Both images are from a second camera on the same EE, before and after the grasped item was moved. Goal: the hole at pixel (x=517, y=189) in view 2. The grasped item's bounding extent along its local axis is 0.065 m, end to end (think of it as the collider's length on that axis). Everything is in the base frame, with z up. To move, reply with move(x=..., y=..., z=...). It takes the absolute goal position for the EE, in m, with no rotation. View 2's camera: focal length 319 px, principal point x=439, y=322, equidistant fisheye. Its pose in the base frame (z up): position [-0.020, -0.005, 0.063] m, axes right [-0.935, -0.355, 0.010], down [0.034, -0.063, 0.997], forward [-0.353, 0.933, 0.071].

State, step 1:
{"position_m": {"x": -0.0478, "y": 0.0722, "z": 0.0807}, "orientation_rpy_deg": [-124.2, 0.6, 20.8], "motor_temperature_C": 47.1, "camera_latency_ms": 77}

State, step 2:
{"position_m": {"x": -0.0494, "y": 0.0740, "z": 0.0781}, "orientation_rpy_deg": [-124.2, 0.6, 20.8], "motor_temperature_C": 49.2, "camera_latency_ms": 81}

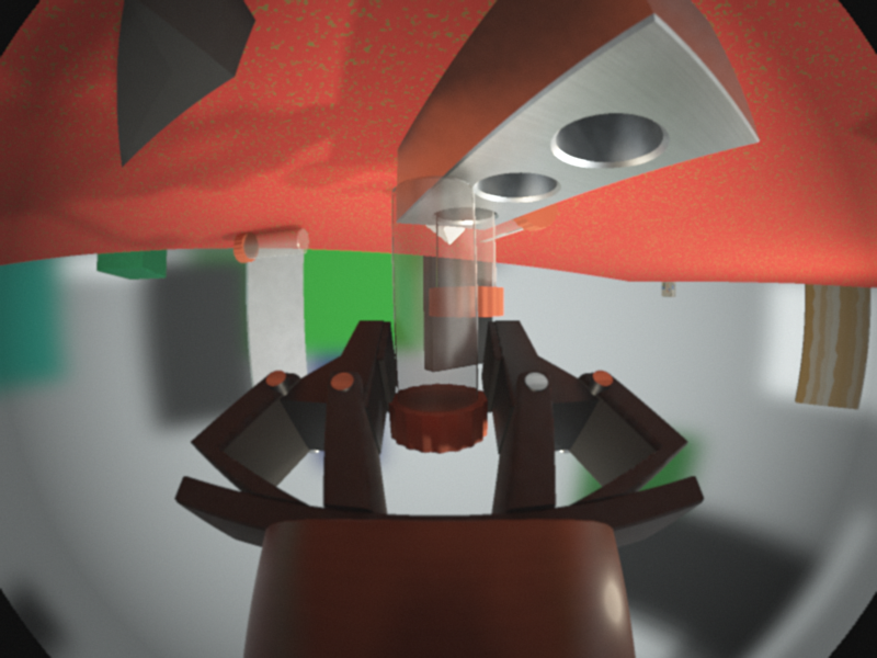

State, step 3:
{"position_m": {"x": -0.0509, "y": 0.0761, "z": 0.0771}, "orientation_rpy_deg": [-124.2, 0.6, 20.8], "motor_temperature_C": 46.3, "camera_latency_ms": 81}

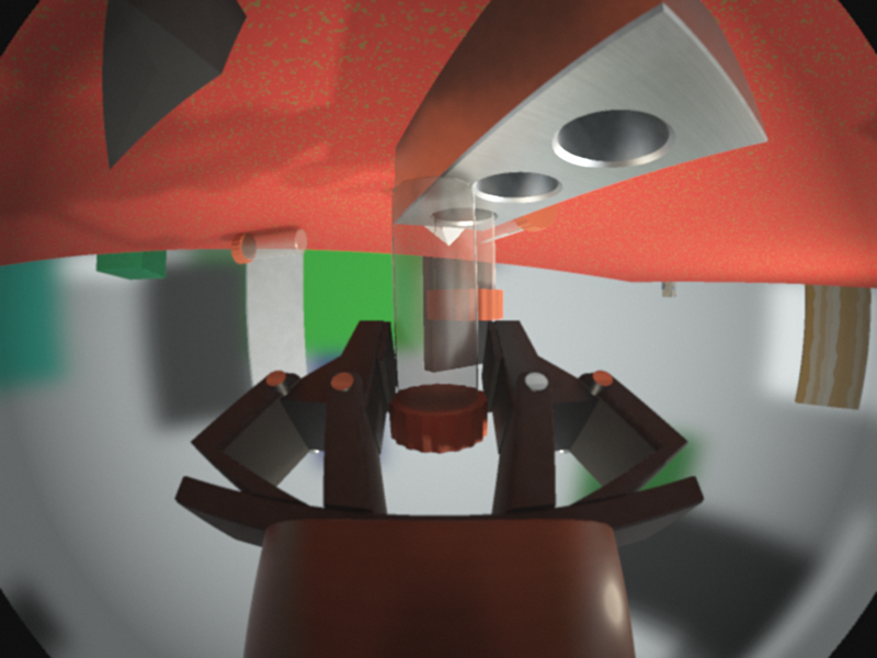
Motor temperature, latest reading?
46.3 C

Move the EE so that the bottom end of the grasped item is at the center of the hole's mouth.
move(x=-0.0721, y=0.0682, z=0.0767)

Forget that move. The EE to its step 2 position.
move(x=-0.0494, y=0.0740, z=0.0781)
